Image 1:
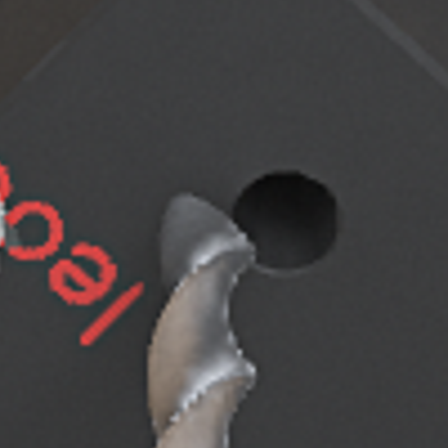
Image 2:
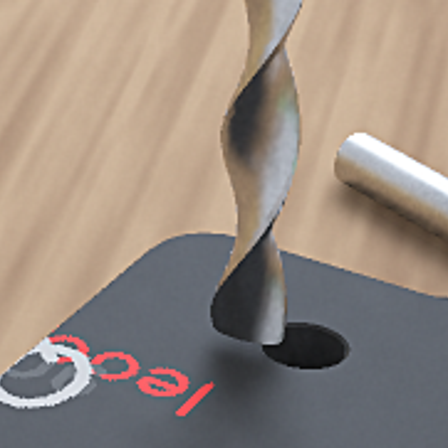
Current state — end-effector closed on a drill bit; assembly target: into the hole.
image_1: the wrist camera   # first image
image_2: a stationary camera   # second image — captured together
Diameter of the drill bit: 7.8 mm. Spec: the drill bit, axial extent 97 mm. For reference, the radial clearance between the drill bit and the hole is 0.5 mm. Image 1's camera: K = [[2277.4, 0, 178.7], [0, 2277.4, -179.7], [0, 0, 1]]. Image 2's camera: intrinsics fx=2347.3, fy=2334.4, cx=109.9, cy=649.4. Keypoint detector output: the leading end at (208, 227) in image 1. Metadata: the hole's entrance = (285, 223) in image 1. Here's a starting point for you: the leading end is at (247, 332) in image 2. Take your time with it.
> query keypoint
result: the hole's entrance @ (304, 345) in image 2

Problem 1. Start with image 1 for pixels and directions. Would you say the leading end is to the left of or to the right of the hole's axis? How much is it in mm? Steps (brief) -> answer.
Leading end at (208, 227), hole at (285, 223)
Gap along the axis ≈ 1.9 mm
Pushed straight in, it lands at (208, 217)
Its miss has a component of 76.3 px to the left
Scale that way ≈ 12.35 px/mm
Offset = 76.3 / 12.35 = 6.2 mm
Final answer: 6.2 mm left

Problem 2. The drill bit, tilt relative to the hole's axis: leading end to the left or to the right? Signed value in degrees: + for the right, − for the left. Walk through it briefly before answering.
Leading end at (208, 227)
30 mm back along its center line: (200, 420)
If it were straight, that would be at (214, 424)
The difference has a component of 13.4 px to the left
At about 14.82 px/mm, that's 13.4 / 14.82 = 0.9 mm
Its rear end leans asin(0.9 / 30) = 2° that way, so its leading end points to the right
Final answer: 2

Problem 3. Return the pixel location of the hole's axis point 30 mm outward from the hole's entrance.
(304, 417)

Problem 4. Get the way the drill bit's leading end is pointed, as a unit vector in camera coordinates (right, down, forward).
[0.03, -0.26, 0.96]

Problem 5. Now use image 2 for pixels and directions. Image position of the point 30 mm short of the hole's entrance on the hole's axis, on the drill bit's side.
(337, 75)

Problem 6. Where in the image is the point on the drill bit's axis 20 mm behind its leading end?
(259, 154)

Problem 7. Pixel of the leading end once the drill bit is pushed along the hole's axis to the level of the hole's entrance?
(245, 348)

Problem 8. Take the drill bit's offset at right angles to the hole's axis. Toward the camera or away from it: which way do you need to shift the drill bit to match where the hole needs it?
Away

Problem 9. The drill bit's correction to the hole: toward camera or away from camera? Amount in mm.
Away from camera, 1.8 mm.
